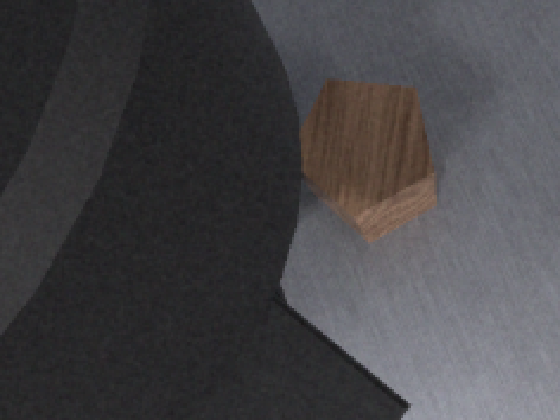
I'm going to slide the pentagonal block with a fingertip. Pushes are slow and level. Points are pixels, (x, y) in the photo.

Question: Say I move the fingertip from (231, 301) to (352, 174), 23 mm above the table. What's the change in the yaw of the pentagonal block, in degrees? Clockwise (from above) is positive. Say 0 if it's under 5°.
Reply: 0
